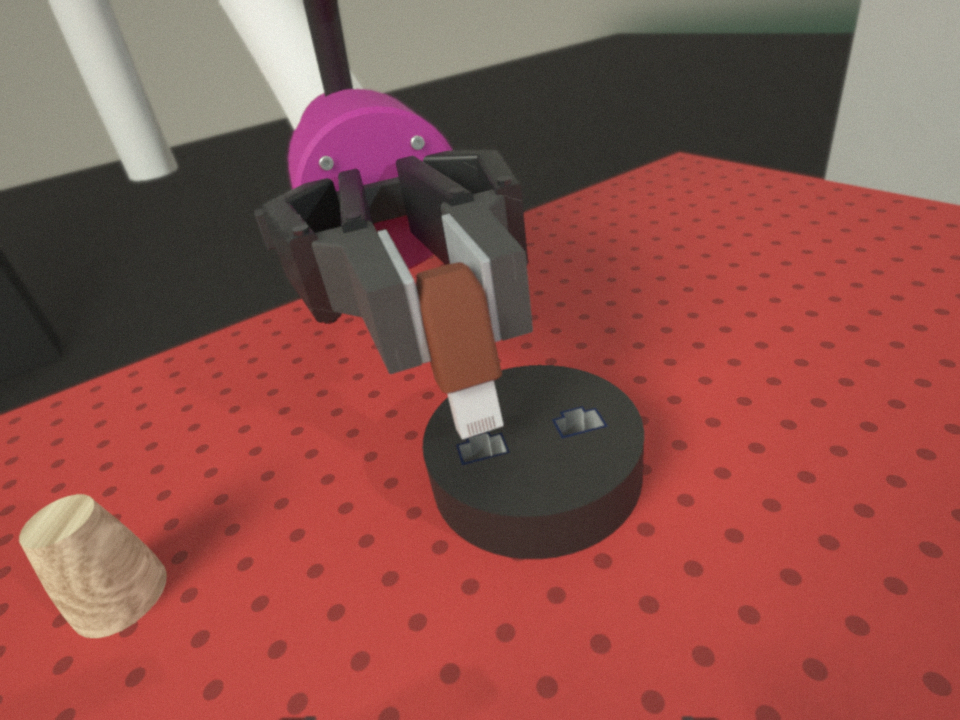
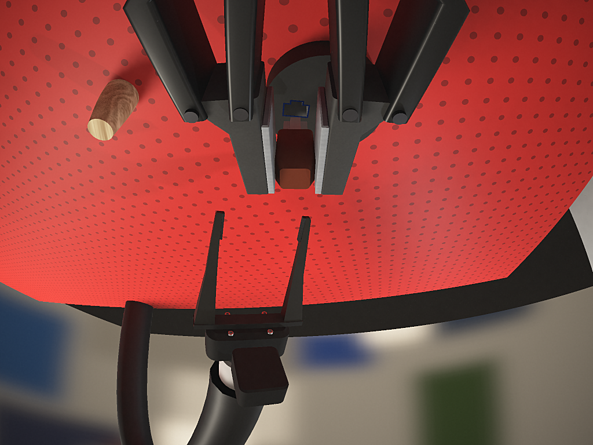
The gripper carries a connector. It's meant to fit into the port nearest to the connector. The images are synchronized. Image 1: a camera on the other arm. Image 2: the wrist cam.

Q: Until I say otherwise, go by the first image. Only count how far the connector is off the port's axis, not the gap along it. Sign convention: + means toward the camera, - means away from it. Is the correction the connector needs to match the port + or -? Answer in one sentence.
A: The correction is -.

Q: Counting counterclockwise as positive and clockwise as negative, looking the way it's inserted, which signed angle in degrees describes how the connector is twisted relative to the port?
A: 5°

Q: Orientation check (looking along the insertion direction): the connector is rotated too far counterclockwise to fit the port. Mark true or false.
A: True

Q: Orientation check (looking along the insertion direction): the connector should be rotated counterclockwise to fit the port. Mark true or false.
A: False

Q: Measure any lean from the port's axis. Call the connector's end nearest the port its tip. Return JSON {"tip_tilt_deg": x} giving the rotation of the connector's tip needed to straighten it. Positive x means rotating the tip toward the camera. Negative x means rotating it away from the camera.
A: {"tip_tilt_deg": -13}

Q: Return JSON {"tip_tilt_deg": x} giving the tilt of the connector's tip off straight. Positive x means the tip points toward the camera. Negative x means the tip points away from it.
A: {"tip_tilt_deg": 13}

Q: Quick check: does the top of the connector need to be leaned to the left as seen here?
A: No.
